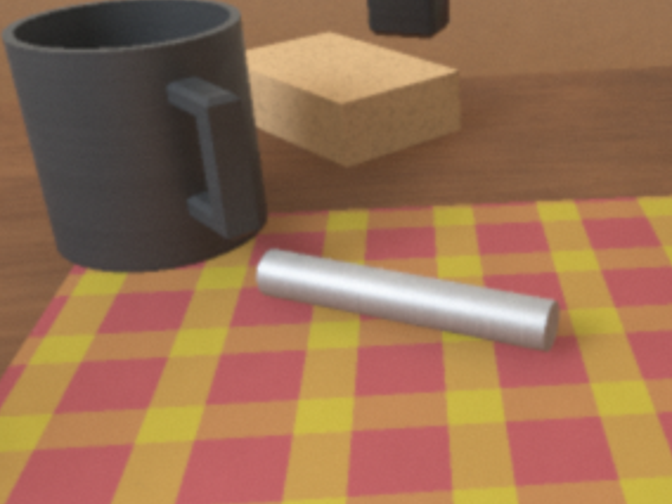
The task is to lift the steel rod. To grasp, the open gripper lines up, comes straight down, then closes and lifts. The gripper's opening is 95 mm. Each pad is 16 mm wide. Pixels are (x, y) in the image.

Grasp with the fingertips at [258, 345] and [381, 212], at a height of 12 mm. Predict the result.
It slips out of the fingers as they lift.
